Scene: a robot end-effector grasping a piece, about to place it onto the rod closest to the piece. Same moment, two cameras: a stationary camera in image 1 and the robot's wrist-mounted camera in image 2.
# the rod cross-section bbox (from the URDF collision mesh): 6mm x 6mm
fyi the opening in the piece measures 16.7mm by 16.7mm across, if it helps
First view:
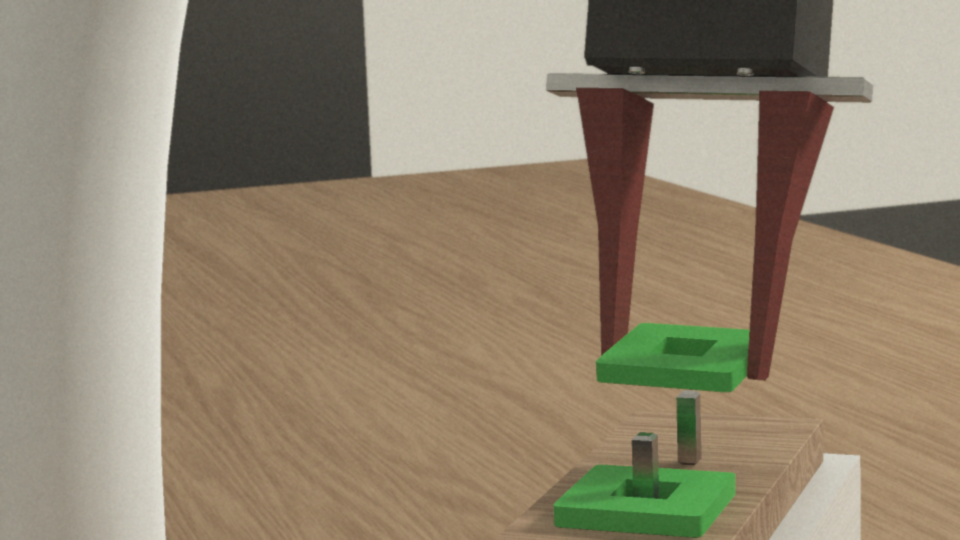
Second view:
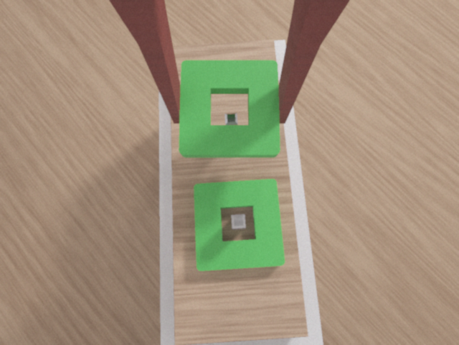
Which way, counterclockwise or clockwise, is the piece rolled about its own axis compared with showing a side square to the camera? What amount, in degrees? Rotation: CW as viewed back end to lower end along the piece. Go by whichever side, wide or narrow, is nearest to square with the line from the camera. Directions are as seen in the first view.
Clockwise, 19°

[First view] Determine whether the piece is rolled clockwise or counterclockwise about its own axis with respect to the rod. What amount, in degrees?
Clockwise, 4°

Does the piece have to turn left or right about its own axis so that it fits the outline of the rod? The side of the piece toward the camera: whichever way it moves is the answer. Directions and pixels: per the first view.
Right

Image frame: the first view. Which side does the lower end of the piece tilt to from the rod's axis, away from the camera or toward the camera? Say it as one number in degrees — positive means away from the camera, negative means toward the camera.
4

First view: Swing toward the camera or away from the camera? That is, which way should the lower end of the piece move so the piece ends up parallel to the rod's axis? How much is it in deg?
Toward, 4°

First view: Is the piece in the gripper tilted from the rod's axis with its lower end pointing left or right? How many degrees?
Right, 1°

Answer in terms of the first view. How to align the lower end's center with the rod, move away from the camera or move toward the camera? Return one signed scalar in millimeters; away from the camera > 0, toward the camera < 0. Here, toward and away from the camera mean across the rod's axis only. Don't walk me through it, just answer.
0.3
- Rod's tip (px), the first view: (688, 392)
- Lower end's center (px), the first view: (684, 366)
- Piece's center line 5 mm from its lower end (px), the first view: (684, 350)
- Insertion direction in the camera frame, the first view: [0.04, 0.98, 0.18]
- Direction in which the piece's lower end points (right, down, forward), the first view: [0.06, 0.96, 0.26]
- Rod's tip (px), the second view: (231, 118)
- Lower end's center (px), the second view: (229, 111)
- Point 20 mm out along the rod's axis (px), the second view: (230, 97)
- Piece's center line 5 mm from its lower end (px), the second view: (229, 107)
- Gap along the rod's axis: 8.3 mm
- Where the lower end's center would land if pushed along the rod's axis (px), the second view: (229, 119)
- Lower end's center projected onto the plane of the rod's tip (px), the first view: (685, 392)
